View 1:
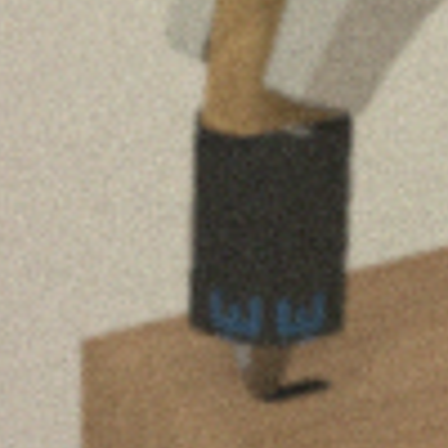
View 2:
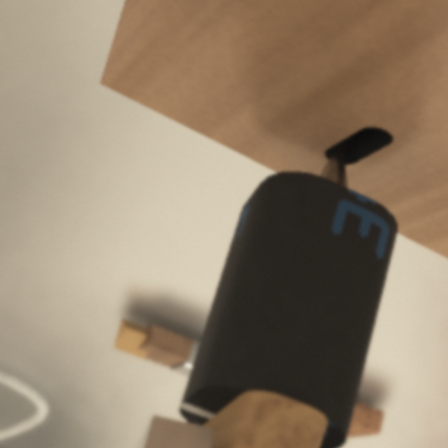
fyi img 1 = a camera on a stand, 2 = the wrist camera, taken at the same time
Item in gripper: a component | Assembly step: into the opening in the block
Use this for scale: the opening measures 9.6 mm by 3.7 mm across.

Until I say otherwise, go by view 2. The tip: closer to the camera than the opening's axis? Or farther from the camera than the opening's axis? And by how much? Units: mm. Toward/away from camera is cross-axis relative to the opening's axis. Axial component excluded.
farther, 3 mm
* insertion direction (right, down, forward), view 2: [0.24, -0.95, 0.22]
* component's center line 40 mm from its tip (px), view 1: [277, 40]
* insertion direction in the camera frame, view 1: [0.00, 0.90, 0.43]
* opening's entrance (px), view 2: [357, 146]
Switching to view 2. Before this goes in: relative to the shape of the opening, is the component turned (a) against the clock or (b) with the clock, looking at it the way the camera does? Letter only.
a
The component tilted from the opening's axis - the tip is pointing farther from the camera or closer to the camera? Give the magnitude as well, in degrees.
farther, 7°
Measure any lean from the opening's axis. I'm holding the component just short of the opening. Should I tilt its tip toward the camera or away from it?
Toward the camera.
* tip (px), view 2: [334, 161]
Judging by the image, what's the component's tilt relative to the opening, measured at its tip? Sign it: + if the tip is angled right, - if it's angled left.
2°
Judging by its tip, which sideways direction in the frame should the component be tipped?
Left
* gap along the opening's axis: 0 mm
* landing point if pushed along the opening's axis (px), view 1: [263, 398]
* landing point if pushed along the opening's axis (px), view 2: [335, 158]
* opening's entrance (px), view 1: [293, 390]
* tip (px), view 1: [263, 395]
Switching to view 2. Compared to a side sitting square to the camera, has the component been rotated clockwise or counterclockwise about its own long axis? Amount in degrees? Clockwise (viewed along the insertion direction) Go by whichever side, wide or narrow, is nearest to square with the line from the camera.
clockwise, 16°
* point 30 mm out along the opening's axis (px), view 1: [297, 137]
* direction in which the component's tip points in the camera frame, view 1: [-0.03, 0.95, 0.31]
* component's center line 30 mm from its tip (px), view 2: [264, 412]
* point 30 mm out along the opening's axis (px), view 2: [295, 419]
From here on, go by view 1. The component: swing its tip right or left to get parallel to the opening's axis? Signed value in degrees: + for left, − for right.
-1
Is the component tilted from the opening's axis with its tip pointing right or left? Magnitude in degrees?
left, 1°
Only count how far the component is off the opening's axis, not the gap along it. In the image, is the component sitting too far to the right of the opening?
No
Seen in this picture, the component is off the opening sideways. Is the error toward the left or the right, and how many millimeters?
Toward the left, 3 mm
